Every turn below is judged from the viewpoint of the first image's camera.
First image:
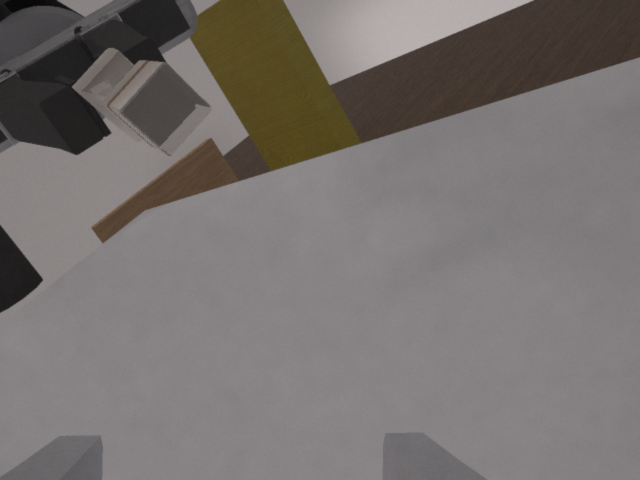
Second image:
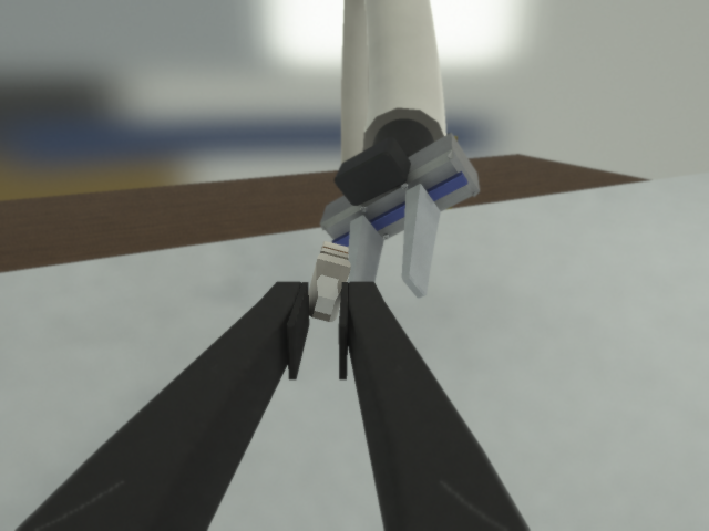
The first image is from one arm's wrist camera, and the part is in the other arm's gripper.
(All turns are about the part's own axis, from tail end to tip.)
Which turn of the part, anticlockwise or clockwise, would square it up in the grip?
clockwise
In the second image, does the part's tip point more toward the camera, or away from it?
away
